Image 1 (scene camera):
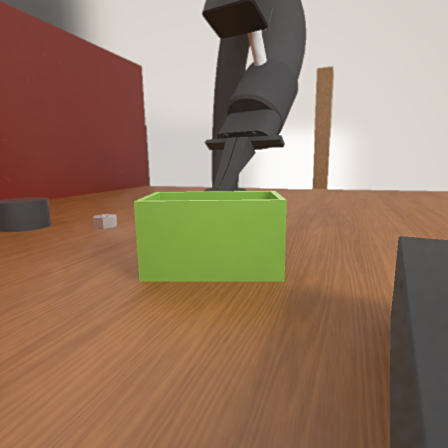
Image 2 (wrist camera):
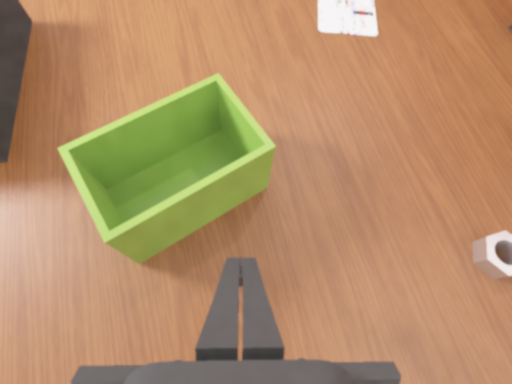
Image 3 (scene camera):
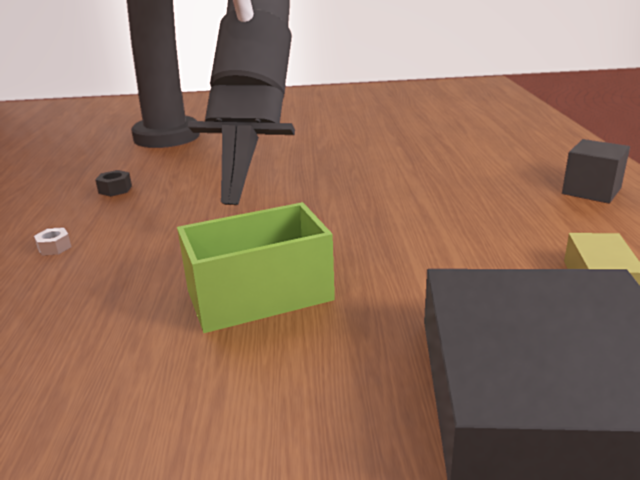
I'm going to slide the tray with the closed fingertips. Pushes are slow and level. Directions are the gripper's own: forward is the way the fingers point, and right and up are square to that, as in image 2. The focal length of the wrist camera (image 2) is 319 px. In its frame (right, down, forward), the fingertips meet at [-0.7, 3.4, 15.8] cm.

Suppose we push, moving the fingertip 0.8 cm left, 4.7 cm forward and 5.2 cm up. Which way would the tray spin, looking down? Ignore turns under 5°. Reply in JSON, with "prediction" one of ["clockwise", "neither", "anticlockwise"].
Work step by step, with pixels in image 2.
The push goes from [241, 260] to [229, 139].
In image 2, it goes mostly up.
The center of mass is at [179, 173]. Projected to the push's height, it's at [171, 154].
The push's line passes right of the center of mass.
Pushing up, right of the center of mass, turns it counterclockwise.
Answer: {"prediction": "anticlockwise"}
